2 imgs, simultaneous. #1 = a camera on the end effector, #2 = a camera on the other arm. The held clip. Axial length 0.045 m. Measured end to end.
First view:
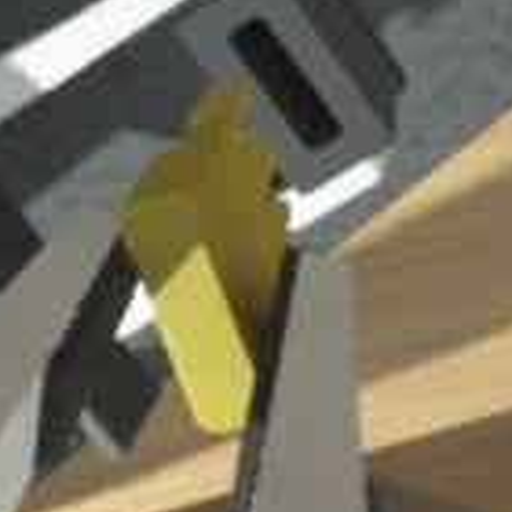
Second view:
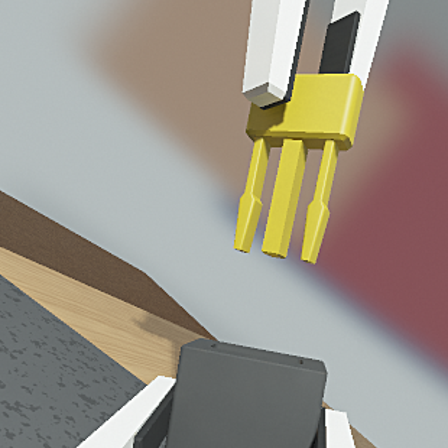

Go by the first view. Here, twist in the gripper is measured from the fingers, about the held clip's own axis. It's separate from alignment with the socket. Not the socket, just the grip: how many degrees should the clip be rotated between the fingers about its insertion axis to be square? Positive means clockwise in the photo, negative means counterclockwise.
29°
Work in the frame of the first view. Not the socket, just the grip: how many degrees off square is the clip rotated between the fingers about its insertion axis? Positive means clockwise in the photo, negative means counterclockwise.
-29°
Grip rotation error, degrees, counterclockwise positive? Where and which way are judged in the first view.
+29°
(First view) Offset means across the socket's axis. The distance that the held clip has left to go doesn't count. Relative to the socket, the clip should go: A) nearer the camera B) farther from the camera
A
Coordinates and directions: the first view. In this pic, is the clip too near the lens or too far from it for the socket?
Too far
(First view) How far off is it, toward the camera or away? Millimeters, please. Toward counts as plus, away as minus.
-2 mm
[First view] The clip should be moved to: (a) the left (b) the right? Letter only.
b
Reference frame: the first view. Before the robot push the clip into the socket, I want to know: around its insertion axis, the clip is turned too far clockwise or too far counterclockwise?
Too far clockwise
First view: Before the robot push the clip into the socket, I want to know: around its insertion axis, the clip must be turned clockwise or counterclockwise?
Counterclockwise
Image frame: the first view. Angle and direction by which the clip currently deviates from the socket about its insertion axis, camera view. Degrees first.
17° clockwise
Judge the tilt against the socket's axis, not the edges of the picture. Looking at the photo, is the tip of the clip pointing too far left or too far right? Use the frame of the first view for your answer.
It's pointing too far left.
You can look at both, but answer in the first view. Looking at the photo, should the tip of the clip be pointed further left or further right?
It should be pointed further right.
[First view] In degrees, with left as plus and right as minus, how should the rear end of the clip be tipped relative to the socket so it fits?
+2°
